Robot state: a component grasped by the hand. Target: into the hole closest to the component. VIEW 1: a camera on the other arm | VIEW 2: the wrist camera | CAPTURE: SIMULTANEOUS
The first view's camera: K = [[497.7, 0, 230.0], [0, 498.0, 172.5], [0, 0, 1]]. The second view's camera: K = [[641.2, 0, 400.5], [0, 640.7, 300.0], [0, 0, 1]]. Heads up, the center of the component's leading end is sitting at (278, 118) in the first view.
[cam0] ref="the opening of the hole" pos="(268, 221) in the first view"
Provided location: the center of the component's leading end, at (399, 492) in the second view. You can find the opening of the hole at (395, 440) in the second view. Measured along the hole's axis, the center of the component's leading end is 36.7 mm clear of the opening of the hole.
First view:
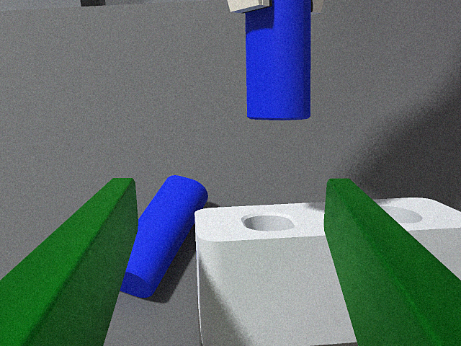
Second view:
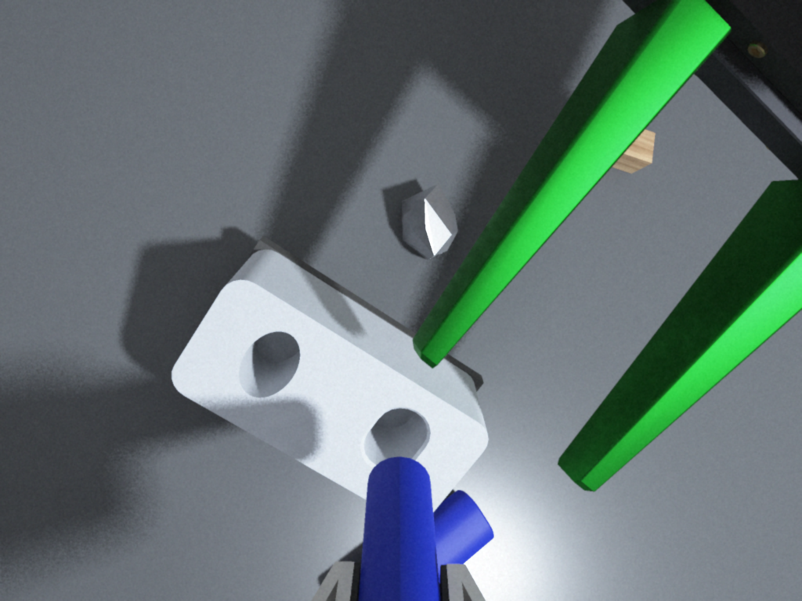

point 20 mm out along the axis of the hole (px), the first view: (268, 165)
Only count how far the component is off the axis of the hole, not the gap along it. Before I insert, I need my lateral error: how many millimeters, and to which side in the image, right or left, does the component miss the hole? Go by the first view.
4 mm, right
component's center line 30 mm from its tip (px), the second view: (399, 574)
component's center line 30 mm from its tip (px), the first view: (277, 25)
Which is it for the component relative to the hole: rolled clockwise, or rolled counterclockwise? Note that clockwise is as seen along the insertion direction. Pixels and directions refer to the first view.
counterclockwise
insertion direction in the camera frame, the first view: [0.03, 0.98, 0.17]
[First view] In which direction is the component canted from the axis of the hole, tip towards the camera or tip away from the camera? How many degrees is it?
towards, 0.2 deg
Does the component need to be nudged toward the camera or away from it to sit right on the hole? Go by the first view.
Away from it
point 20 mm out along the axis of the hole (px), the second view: (395, 476)
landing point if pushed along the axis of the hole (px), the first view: (279, 224)
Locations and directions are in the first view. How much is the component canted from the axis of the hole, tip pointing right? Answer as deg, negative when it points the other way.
0.0
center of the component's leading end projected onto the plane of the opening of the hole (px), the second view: (398, 423)
